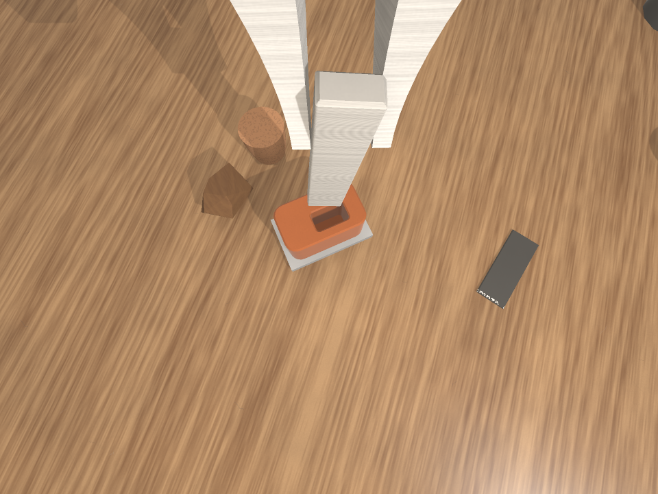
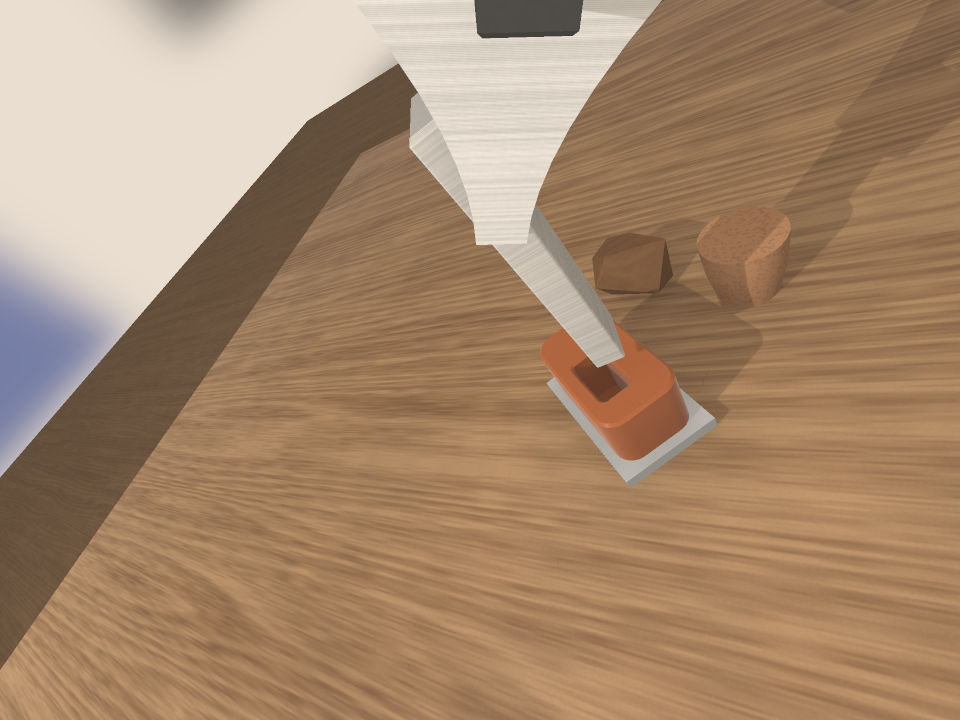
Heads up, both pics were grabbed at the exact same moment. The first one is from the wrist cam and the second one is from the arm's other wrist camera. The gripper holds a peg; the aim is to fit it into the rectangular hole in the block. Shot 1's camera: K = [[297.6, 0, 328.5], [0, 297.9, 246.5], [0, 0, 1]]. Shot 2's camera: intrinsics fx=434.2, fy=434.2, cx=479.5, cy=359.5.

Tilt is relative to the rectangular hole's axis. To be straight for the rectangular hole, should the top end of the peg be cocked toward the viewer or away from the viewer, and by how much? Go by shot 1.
Away from the viewer, 5°

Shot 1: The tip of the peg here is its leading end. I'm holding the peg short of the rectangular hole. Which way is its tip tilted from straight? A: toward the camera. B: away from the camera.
B

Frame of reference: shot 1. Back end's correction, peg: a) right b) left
b

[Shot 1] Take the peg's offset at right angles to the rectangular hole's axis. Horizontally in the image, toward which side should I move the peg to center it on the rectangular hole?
The right.

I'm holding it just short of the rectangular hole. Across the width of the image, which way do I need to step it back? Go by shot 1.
To the right.

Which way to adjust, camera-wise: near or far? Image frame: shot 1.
Near.

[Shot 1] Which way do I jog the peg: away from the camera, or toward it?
toward

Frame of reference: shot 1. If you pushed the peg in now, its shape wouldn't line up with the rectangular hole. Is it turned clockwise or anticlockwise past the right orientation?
It's turned clockwise past it.

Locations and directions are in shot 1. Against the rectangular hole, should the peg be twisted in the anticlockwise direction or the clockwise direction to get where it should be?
anticlockwise

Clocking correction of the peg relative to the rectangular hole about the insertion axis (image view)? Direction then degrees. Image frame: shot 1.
CCW 23 deg
